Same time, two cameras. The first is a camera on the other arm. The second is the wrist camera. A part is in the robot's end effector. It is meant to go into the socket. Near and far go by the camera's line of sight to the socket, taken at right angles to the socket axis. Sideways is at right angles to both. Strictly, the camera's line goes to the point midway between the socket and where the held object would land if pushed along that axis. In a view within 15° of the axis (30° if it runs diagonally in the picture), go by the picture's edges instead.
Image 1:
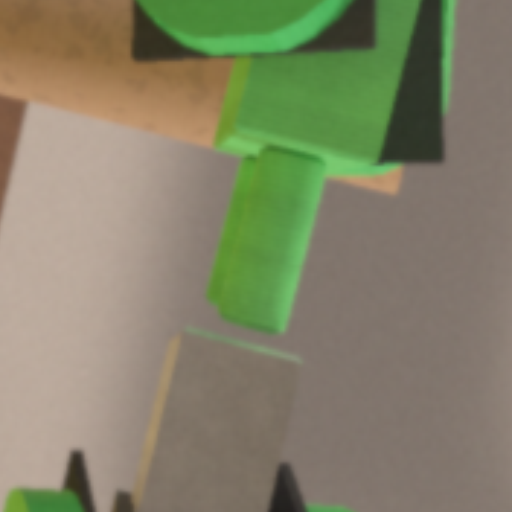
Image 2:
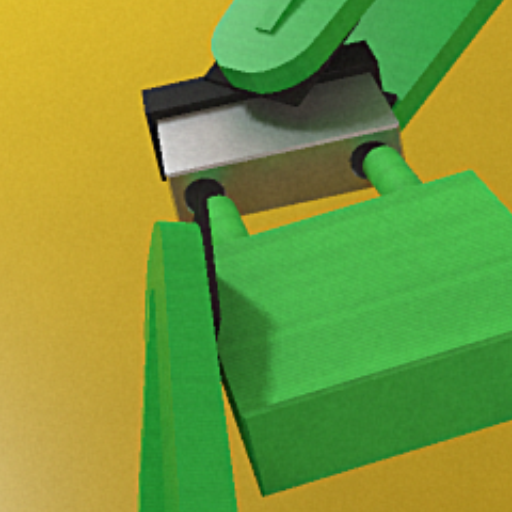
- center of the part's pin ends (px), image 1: [239, 317]
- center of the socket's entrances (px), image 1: [228, 347]
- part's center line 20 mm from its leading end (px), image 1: [296, 102]
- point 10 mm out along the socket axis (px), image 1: [254, 239]
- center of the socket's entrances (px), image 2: [287, 178]
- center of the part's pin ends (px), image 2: [298, 186]
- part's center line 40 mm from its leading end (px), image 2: [414, 380]
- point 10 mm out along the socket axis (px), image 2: [302, 219]
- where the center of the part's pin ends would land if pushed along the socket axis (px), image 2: [294, 175]
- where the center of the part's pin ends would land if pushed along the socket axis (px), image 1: [232, 347]
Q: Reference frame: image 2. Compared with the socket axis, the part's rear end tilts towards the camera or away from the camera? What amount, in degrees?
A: 0.0 deg
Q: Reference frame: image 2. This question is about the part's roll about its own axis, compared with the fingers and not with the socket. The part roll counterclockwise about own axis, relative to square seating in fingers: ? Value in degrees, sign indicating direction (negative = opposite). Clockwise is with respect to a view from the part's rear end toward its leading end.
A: 18.9
